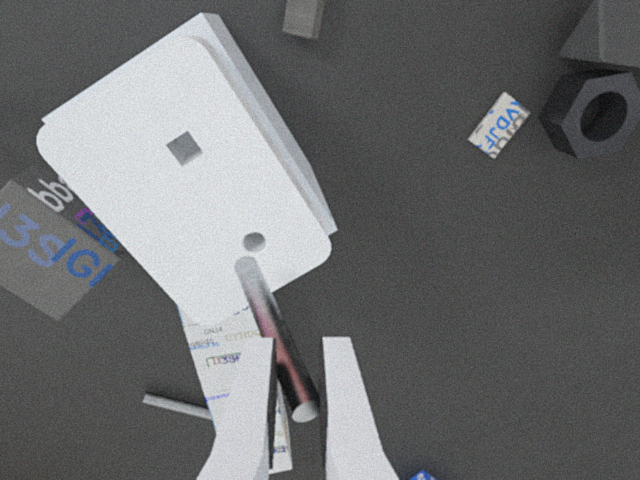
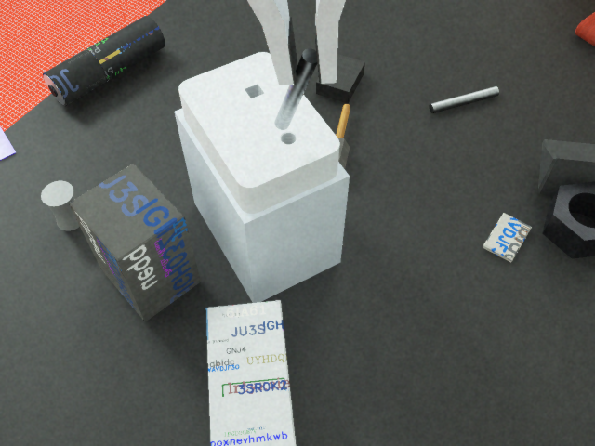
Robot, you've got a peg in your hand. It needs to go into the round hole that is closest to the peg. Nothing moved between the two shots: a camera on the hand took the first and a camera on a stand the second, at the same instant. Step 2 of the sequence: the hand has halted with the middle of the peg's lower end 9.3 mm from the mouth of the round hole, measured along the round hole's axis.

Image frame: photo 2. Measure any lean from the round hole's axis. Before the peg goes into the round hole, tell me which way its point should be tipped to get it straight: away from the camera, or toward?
Toward
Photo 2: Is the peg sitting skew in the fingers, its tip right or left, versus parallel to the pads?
left
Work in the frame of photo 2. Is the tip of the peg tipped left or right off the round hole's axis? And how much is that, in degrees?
14° left
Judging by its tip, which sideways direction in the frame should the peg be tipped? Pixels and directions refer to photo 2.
Right
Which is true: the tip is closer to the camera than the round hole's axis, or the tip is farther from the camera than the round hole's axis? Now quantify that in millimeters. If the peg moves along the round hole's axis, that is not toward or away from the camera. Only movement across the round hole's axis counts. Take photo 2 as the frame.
1 mm closer
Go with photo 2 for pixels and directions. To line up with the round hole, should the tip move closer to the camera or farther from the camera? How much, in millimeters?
1 mm farther
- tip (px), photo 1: (245, 265)
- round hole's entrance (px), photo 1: (254, 243)
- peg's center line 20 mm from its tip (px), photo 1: (270, 324)
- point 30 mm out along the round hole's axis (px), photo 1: (256, 310)
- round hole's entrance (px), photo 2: (288, 137)
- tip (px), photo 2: (281, 123)
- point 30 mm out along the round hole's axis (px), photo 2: (287, 79)
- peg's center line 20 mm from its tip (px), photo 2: (294, 93)
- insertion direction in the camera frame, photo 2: [0.00, 0.56, 0.83]
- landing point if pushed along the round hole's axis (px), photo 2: (282, 140)
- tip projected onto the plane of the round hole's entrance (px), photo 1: (245, 247)
